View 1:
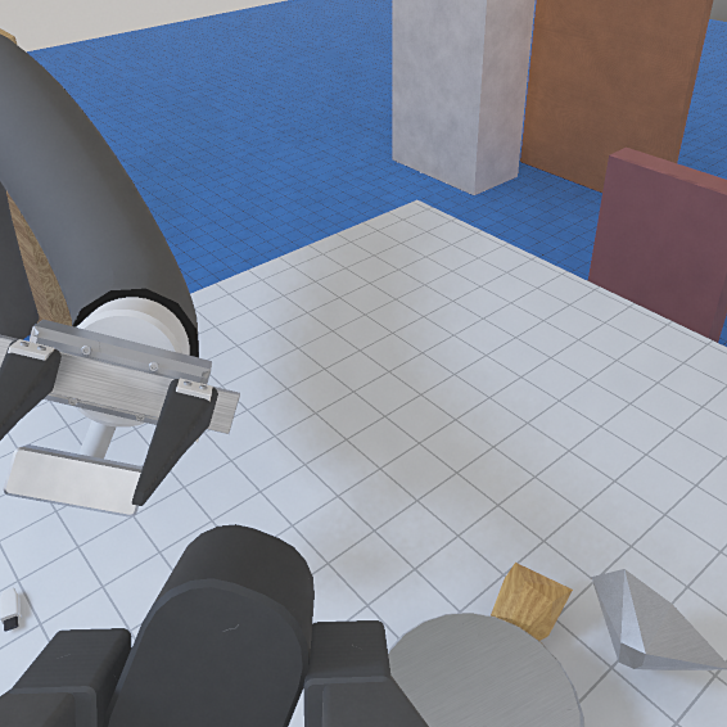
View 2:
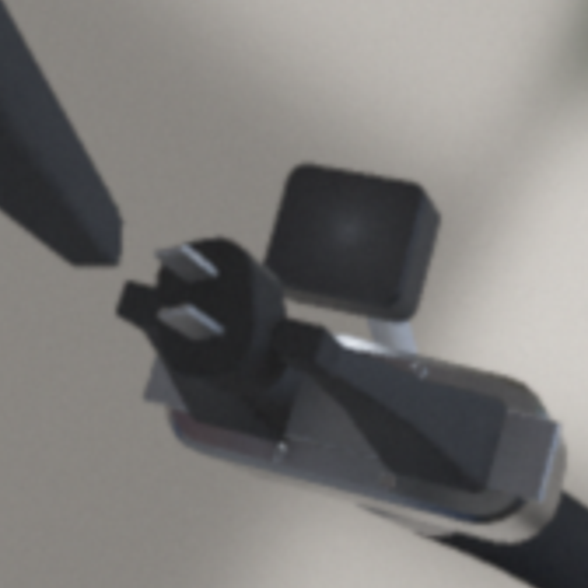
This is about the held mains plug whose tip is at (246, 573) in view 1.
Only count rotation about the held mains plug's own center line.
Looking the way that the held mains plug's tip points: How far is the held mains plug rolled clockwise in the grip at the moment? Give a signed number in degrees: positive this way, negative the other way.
+23
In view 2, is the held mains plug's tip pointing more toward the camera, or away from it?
Toward
